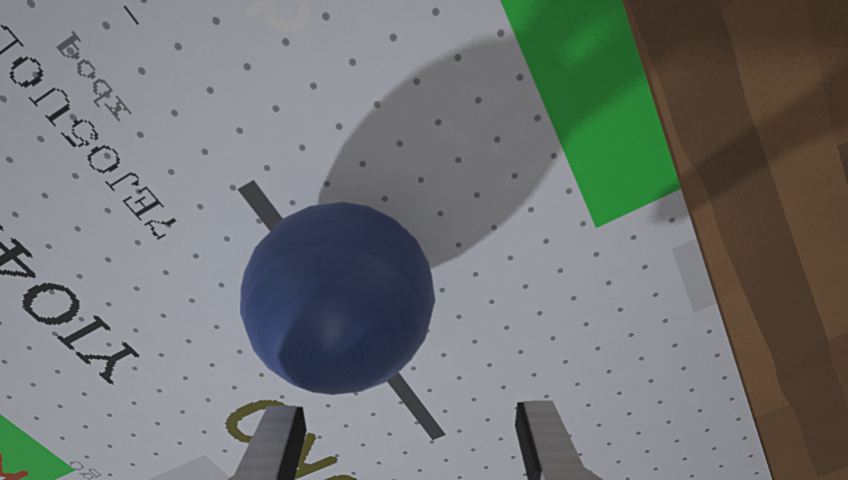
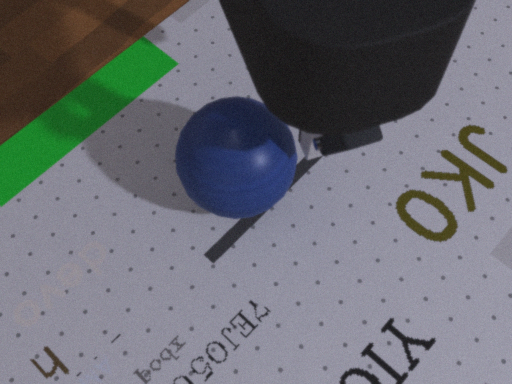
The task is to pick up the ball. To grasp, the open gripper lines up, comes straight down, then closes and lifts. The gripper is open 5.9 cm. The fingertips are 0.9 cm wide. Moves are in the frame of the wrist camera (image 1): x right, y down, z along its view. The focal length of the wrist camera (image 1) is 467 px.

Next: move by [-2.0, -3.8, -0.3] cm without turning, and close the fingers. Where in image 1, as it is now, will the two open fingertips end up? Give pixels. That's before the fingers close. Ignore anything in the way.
[230, 284] and [446, 281]

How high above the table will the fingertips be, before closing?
2.9 cm

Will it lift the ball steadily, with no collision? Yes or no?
Yes

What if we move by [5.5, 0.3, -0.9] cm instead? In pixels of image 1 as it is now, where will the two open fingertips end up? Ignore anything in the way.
[506, 444] and [731, 439]

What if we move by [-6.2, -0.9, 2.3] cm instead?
[134, 364] and [313, 361]
